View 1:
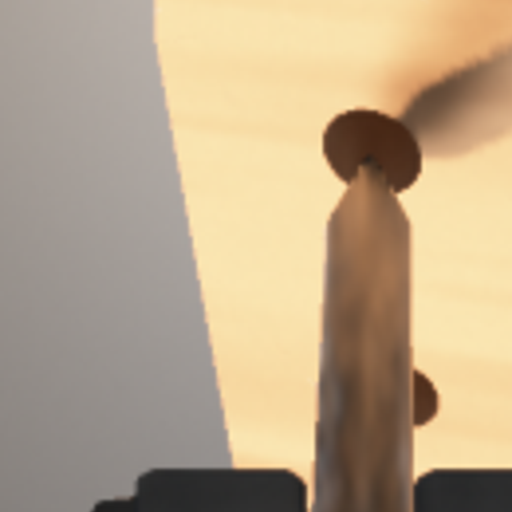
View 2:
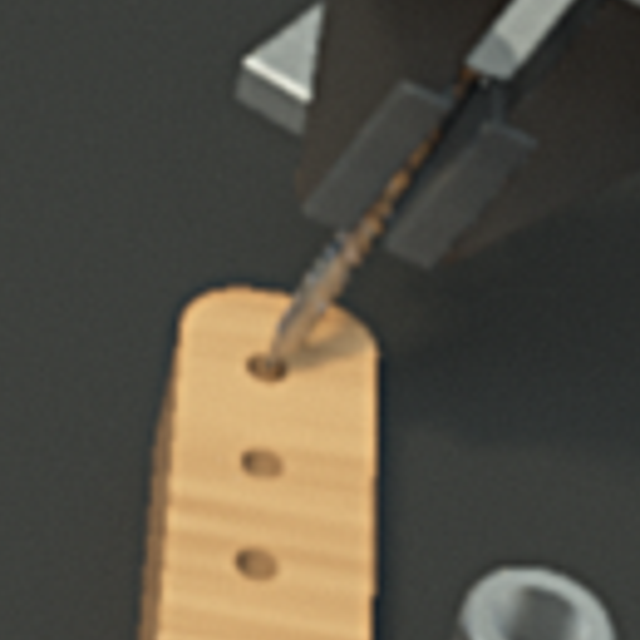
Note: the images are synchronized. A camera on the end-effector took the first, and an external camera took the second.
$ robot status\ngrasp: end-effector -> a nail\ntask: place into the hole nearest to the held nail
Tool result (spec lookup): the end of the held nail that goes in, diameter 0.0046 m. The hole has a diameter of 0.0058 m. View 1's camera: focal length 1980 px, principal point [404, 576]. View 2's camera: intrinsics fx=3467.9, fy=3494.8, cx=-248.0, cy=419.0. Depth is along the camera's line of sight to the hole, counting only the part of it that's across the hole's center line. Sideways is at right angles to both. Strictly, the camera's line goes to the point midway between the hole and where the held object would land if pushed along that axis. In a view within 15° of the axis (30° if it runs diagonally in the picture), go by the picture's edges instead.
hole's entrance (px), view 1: [371, 153]
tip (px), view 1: [370, 161]
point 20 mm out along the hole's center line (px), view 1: [253, 395]
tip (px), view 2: [266, 368]
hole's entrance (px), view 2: [267, 368]
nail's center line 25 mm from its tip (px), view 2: [354, 238]
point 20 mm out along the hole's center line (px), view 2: [294, 260]
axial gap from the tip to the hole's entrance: 0 mm
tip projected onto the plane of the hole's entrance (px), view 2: [266, 370]
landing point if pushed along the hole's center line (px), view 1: [371, 158]
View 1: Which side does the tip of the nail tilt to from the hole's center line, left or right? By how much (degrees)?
left, 13°
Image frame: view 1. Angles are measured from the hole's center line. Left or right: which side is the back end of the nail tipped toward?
Right
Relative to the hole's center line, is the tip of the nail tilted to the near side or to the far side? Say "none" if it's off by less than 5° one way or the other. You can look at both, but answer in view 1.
far side
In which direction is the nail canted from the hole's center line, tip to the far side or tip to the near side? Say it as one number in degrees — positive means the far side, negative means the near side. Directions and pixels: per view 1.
11
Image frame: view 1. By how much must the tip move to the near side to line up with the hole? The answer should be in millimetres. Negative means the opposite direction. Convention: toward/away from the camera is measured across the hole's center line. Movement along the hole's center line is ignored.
0
